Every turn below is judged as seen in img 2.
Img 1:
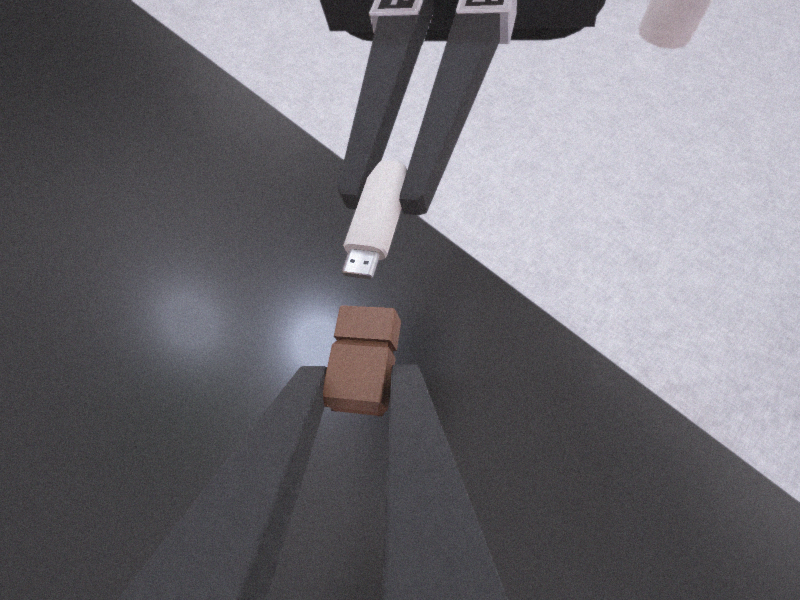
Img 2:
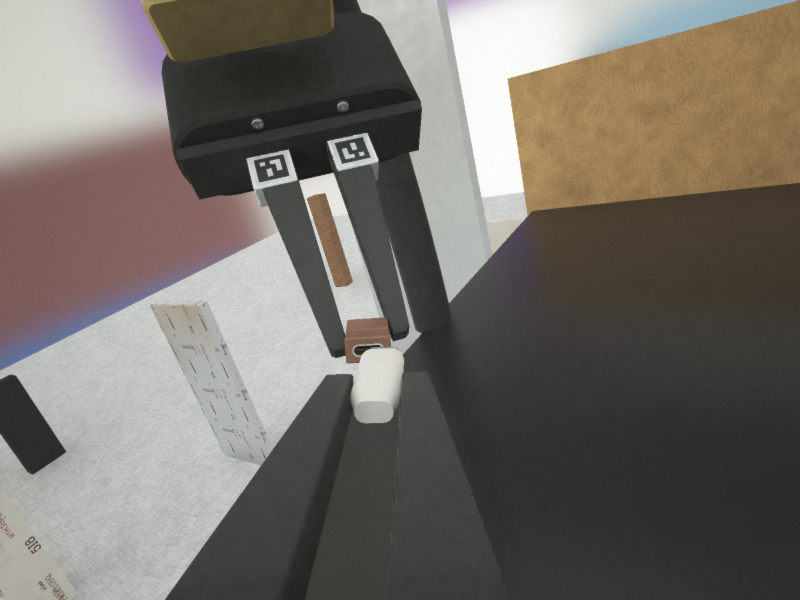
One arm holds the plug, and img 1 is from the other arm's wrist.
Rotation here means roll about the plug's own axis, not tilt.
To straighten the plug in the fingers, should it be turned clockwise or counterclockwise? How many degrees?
0.0°
